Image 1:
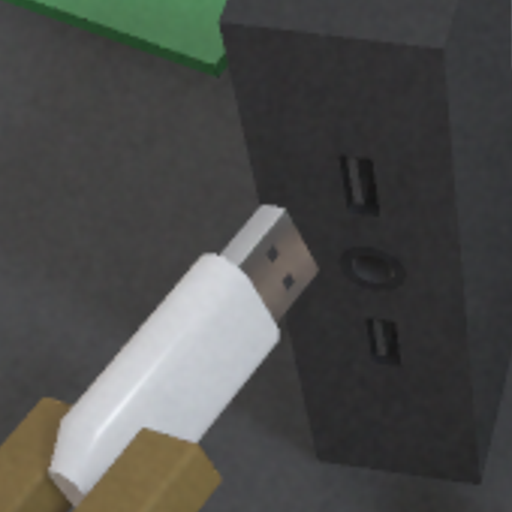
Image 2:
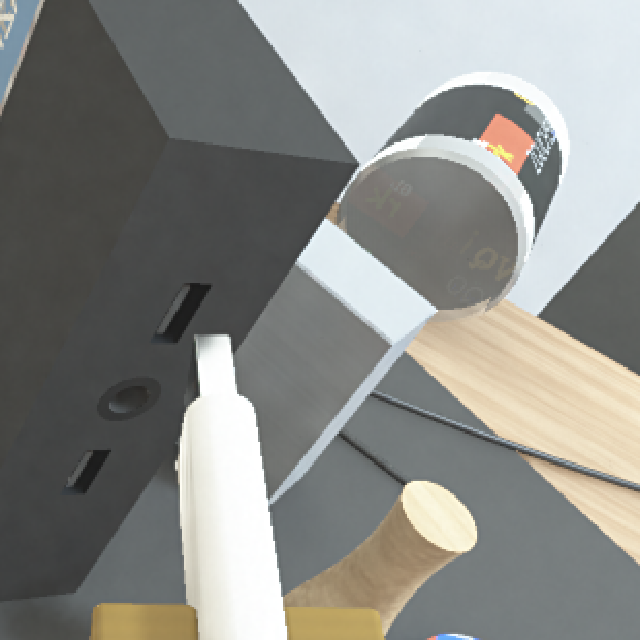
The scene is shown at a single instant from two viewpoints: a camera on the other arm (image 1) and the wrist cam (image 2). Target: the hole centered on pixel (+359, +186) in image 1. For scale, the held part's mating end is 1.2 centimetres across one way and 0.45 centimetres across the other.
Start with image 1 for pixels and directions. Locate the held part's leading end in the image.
(291, 236)
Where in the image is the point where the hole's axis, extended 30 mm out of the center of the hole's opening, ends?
(308, 349)
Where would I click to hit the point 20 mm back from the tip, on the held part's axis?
(207, 339)
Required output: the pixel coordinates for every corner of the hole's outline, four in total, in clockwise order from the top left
(338, 154), (372, 159), (380, 217), (348, 212)
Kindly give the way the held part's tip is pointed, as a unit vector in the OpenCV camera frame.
[0.50, -0.75, 0.44]
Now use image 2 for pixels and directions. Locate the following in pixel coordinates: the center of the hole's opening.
(180, 314)
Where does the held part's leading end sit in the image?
(206, 367)
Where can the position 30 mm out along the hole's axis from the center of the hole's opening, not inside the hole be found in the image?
(267, 481)
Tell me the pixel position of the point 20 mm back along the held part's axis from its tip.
(219, 489)
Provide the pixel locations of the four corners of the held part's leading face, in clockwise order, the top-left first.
(194, 333), (230, 334), (217, 399), (184, 398)
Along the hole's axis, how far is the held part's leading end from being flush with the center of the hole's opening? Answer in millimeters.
15 mm
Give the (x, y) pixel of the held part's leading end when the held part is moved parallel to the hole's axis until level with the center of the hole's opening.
(164, 285)
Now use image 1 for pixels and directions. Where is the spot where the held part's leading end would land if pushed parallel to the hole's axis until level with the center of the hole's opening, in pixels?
(319, 155)
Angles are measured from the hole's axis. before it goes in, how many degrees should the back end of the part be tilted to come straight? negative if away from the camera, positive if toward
+8°
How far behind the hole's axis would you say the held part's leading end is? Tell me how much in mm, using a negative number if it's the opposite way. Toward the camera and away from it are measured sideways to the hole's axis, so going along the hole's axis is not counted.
-3
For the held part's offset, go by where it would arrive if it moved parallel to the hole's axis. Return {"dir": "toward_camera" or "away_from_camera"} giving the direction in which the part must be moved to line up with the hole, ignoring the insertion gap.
{"dir": "away_from_camera"}
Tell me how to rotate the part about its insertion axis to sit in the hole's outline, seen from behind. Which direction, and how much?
Clockwise, 19 degrees
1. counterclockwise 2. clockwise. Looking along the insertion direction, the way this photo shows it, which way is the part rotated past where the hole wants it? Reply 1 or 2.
1
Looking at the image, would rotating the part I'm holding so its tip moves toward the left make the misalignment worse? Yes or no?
No
